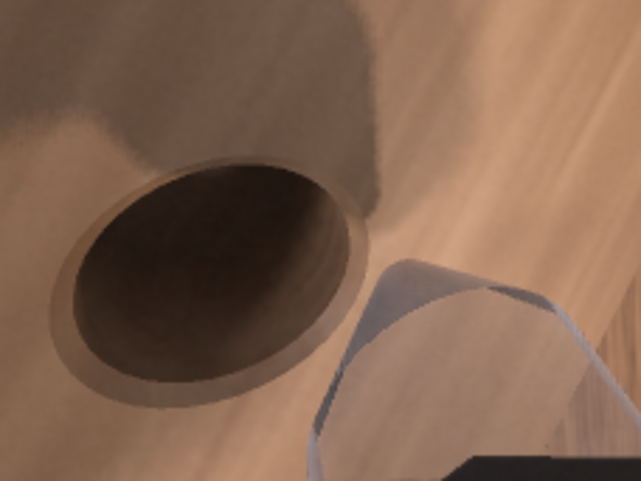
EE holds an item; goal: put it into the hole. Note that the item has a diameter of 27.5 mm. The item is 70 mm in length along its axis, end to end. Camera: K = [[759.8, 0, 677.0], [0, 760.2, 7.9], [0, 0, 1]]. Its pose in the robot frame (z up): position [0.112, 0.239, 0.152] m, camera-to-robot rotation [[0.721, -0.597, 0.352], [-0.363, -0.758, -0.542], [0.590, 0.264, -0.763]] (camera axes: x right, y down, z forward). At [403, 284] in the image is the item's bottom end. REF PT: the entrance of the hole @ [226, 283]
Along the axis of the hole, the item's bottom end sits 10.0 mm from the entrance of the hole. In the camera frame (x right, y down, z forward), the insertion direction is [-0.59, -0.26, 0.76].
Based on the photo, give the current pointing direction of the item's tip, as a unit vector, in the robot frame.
[0.05, -0.09, -1.00]

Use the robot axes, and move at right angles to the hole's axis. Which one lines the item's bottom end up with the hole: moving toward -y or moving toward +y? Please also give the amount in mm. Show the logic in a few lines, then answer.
Move to the right ≈ -17.4 mm, along [0.95, -0.31, 0.00]
Move further from the camera ≈ -4.9 mm, along [-0.31, -0.95, 0.00]
y: -17.4 × -0.31 + -4.9 × -0.95 = 10.0 mm
=> 10.0 mm +y

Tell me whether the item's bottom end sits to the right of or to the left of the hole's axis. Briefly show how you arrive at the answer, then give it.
Tip at [403, 284], hole at [226, 283]
Gap along the axis ≈ 10.0 mm
Pushed straight in, it lands at [380, 244]
Its miss has a component of 156.8 px to the right
Scale that way ≈ 8.99 px/mm
Offset = 156.8 / 8.99 = 17.4 mm
=> right

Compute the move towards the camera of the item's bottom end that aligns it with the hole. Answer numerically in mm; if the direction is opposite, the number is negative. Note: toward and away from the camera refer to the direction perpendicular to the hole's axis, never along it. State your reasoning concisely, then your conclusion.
Tip at [403, 284], hole at [226, 283]
Gap along the axis ≈ 10.0 mm
Pushed straight in, it lands at [380, 244]
Its miss has a component of 32.0 px further from the camera
Scale that way ≈ 6.47 px/mm
Offset = 32.0 / 6.47 = 4.9 mm
=> 4.9

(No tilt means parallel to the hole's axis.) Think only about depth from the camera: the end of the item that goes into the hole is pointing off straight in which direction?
Away from the camera

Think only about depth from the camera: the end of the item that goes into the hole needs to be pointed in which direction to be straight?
Toward the camera

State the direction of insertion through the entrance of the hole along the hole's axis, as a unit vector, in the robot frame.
[0.00, 0.00, -1.00]

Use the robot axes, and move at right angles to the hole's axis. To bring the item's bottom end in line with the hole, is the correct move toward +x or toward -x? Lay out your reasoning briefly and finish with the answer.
Move to the right ≈ -17.4 mm, along [0.95, -0.31, 0.00]
Move further from the camera ≈ -4.9 mm, along [-0.31, -0.95, 0.00]
x: -17.4 × 0.95 + -4.9 × -0.31 = -15.0 mm
=> -x

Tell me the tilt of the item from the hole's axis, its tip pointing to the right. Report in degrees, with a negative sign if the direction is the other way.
4

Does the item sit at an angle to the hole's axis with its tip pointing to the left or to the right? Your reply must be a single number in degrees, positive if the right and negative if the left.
4

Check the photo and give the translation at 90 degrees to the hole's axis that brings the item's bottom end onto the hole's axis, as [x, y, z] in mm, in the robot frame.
[-15.1, 10.0, 0.0]

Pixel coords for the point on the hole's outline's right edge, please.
[348, 225]

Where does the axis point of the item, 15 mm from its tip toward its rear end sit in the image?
[434, 356]

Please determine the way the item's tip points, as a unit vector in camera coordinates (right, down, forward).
[-0.52, -0.23, 0.82]

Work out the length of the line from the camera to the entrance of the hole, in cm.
11.3 cm

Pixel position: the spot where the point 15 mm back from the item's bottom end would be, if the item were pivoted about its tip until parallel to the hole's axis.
[446, 357]
